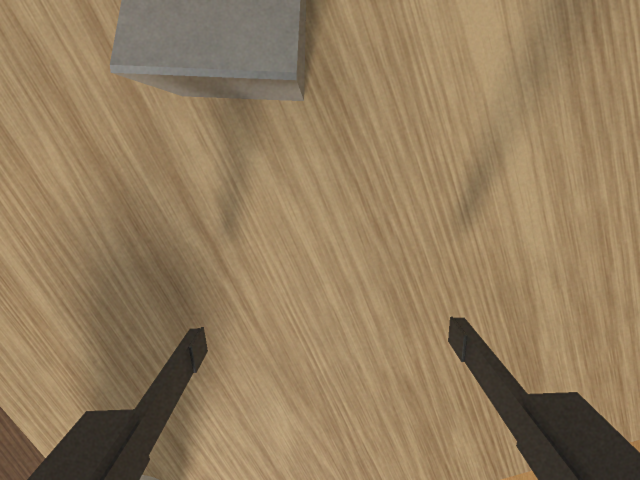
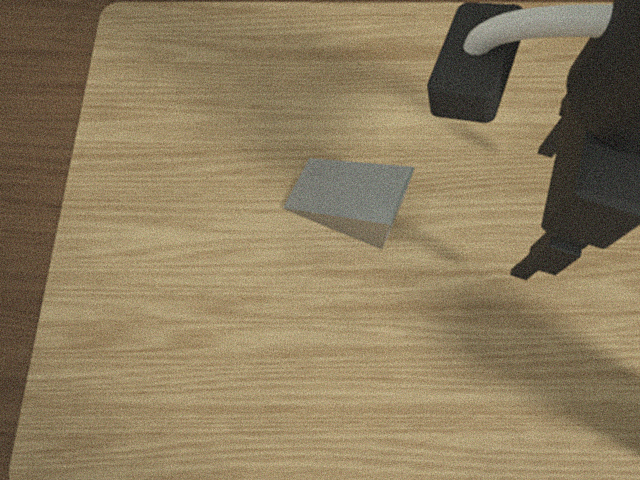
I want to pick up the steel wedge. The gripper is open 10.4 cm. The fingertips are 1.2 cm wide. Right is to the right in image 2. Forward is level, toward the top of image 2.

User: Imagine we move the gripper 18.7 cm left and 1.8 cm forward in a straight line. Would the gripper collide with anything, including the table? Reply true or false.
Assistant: false
